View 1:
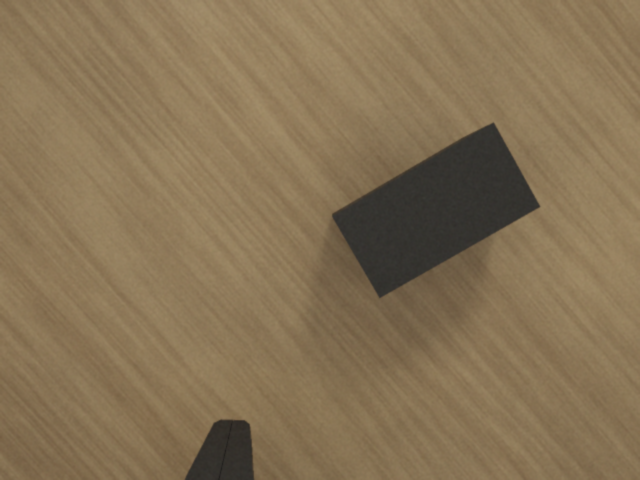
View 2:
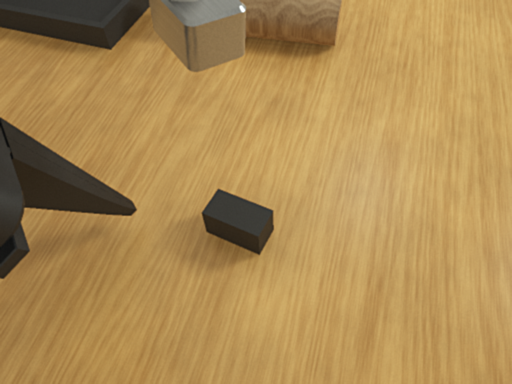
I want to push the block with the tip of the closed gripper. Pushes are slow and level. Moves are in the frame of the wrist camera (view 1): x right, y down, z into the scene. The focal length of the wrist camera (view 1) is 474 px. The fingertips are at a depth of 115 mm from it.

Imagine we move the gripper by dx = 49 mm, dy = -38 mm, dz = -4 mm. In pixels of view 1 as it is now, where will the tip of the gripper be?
(438, 271)

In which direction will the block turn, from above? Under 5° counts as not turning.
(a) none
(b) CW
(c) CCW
a

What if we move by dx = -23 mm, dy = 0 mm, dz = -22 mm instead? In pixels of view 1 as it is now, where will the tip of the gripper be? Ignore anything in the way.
(98, 469)
